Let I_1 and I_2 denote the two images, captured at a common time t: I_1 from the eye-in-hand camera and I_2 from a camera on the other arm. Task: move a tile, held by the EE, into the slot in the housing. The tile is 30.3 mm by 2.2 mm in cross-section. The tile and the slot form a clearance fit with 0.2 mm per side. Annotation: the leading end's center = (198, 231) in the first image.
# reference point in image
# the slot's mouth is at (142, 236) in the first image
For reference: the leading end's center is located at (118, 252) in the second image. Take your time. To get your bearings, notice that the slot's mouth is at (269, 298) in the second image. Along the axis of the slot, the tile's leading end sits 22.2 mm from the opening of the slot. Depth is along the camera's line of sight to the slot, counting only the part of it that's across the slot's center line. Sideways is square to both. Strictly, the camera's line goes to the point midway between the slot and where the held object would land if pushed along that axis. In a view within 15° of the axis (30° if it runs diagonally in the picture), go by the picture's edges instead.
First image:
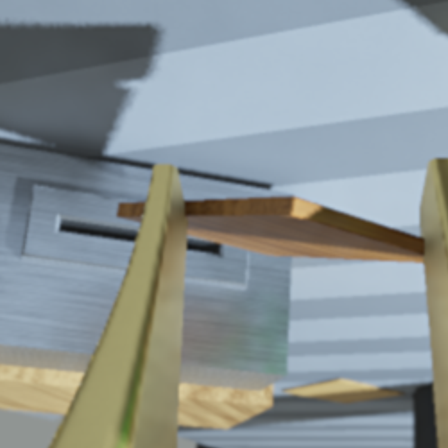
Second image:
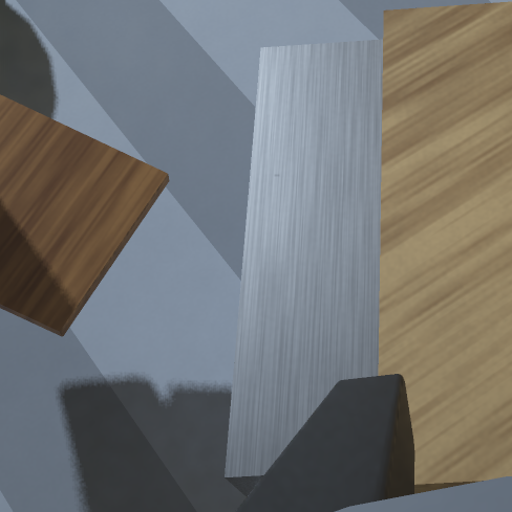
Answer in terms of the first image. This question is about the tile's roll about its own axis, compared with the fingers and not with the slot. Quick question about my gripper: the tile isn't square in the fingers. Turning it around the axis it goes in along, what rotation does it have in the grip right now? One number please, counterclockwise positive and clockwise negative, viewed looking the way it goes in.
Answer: -14°
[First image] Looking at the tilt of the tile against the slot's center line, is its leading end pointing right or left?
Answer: Left
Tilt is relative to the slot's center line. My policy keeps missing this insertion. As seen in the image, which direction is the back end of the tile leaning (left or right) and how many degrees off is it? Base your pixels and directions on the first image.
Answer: Right, 28 degrees
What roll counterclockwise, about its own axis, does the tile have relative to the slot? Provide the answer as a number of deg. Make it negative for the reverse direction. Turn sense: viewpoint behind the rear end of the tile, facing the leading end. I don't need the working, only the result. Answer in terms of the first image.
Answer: 1
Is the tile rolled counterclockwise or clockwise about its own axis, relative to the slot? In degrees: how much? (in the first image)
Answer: 1 degree counterclockwise
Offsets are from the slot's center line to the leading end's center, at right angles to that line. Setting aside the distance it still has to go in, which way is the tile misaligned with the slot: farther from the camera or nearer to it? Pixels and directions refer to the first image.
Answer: Nearer
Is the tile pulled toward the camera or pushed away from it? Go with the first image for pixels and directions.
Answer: pulled
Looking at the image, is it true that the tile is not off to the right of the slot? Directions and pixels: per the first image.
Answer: No
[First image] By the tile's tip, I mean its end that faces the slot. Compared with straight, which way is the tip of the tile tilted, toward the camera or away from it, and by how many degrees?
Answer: Away from the camera, 7°
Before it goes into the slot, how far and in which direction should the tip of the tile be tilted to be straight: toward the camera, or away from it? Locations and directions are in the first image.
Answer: 7° toward the camera
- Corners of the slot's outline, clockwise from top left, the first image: (60, 217), (221, 241), (221, 254), (58, 230)
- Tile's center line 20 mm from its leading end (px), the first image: (276, 232)
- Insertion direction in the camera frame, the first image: [-0.29, 0.32, 0.90]
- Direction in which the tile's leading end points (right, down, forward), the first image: [-0.63, -0.03, 0.78]
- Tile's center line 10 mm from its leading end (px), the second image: (58, 224)
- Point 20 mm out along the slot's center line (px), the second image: (142, 306)
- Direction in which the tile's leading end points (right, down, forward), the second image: [0.90, 0.43, 0.03]
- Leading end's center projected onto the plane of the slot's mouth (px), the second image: (261, 243)
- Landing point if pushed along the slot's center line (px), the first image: (173, 271)
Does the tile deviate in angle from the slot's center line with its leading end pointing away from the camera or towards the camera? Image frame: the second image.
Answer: Away
